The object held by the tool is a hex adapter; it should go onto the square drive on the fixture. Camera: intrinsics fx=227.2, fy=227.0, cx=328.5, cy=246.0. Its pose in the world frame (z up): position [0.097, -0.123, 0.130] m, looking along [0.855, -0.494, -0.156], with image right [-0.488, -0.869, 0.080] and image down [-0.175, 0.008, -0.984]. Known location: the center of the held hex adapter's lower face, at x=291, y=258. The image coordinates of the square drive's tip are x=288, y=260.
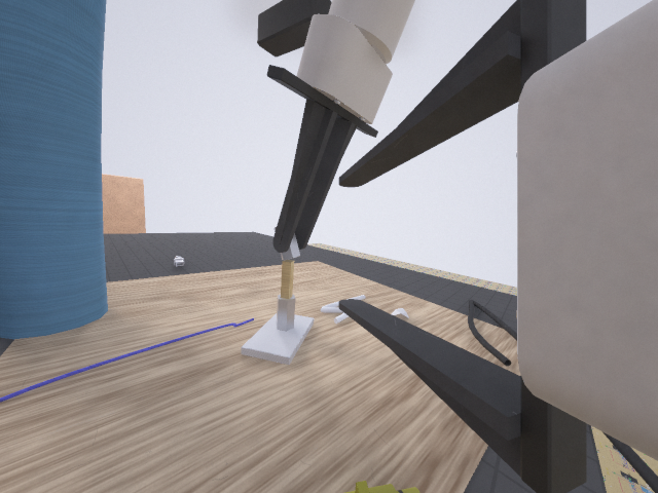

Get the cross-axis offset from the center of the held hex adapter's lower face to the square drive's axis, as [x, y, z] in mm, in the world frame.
[1.9, 2.1, 0.0]
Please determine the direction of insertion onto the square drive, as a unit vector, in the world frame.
[0.00, 0.00, -1.00]
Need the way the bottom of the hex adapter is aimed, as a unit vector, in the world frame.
[-0.23, -0.23, -0.95]
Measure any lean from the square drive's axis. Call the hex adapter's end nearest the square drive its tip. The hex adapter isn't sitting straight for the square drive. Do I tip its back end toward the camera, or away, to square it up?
Toward
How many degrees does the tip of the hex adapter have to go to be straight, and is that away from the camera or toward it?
8°, away from the camera
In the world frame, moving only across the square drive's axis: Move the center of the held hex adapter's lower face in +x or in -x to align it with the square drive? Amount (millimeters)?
Can't tell exactly from this view: somewhere between 7.0 mm -x and 4.0 mm +x. I'd look again from closer, or from another side.
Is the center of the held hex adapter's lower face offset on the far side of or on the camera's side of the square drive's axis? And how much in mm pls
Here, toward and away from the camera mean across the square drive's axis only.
Hard to tell from this view: probably between 14.0 mm to the camera's side and 5.0 mm to the far side. A closer look or another angle would help.
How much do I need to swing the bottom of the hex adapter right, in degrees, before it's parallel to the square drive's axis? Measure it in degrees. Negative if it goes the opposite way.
-17
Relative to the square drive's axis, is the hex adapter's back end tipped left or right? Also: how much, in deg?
left, 17°
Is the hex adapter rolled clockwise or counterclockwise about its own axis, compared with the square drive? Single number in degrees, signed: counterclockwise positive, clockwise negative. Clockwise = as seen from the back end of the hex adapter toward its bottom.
3
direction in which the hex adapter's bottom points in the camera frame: [0.24, 0.97, 0.06]
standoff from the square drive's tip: 3.2 mm
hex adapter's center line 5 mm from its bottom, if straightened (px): x=291, y=253
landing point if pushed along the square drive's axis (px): x=291, y=261
